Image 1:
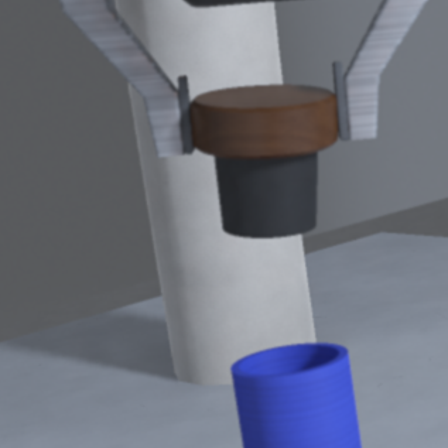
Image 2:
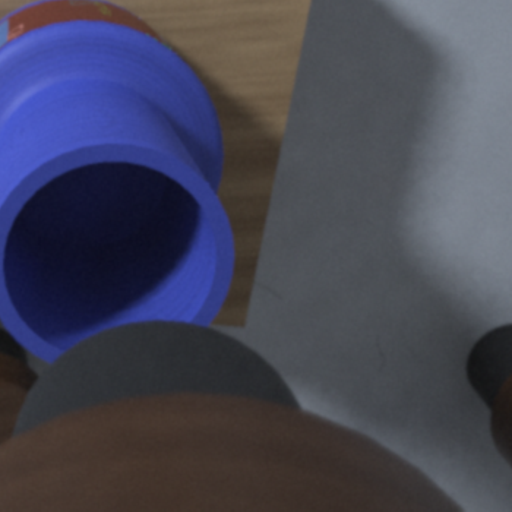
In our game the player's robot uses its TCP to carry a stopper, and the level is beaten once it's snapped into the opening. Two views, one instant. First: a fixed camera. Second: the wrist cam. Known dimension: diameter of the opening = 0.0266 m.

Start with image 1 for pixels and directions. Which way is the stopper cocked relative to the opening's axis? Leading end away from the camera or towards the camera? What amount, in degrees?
5° away
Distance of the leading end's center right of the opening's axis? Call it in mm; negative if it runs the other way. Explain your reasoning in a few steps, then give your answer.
Leading end at [269, 226], opening at [289, 359]
Gap along the axis ≈ 35.6 mm
Pushed straight in, it lands at [289, 359]
Its miss has a component of 0.0 px left
Scale that way ≈ 3.82 px/mm
Offset = 0.0 / 3.82 = 0.0 mm
Answer: 0.0
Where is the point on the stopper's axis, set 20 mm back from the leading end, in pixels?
[265, 149]
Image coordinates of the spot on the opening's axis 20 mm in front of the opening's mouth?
[278, 285]
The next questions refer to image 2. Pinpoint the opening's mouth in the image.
[110, 263]
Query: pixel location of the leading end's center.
[160, 461]
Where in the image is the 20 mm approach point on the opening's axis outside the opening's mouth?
[133, 352]
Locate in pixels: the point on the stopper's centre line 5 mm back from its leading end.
[165, 501]
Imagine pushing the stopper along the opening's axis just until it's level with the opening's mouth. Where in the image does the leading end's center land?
[110, 264]
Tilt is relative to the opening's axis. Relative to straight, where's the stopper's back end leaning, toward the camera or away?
It's leaning toward the camera.
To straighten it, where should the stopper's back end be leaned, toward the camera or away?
It should be leaned away from the camera.
